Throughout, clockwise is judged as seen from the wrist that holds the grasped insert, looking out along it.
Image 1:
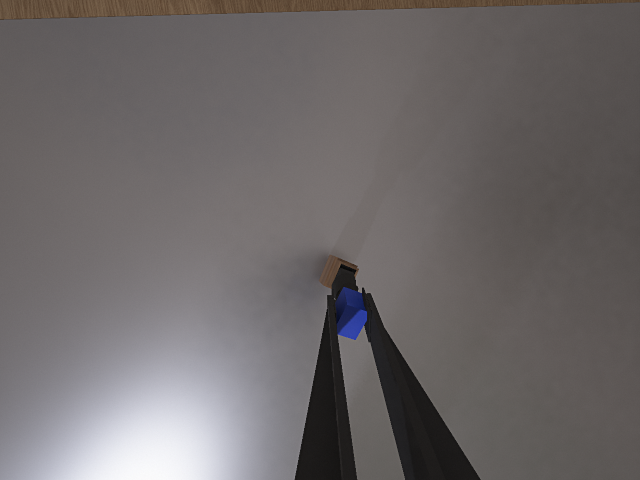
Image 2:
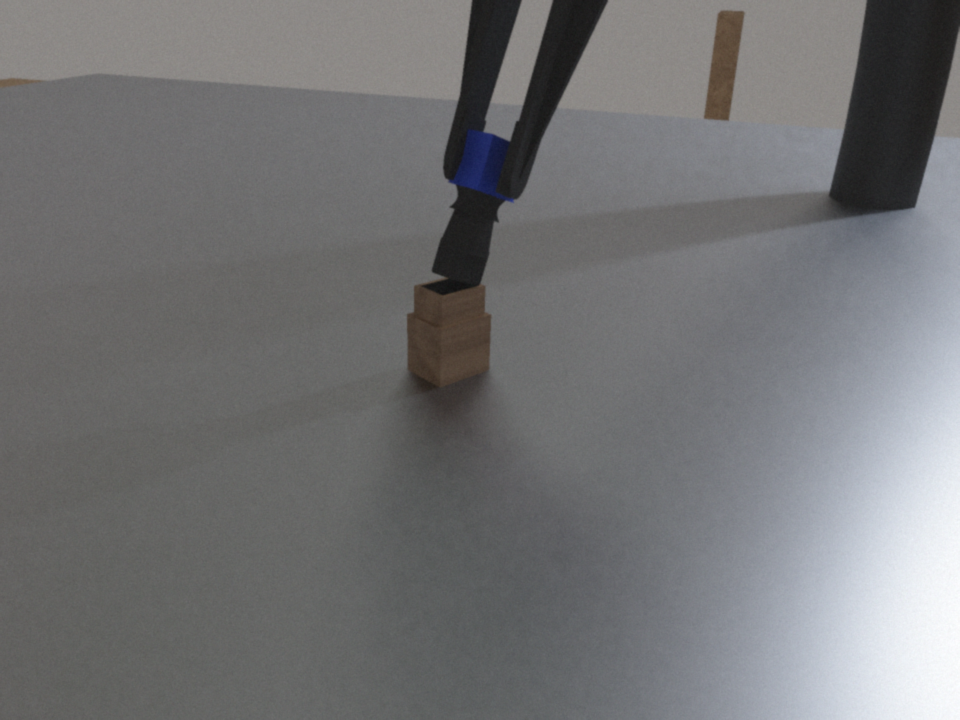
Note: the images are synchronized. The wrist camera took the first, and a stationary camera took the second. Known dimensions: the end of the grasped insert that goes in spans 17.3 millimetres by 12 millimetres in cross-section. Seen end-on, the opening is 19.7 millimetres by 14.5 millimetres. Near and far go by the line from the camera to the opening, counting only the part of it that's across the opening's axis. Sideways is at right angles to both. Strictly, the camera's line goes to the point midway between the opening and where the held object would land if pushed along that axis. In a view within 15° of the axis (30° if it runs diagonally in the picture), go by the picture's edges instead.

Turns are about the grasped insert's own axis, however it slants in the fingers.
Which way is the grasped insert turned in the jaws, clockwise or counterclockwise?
Clockwise

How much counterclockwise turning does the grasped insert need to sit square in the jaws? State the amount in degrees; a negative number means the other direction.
25
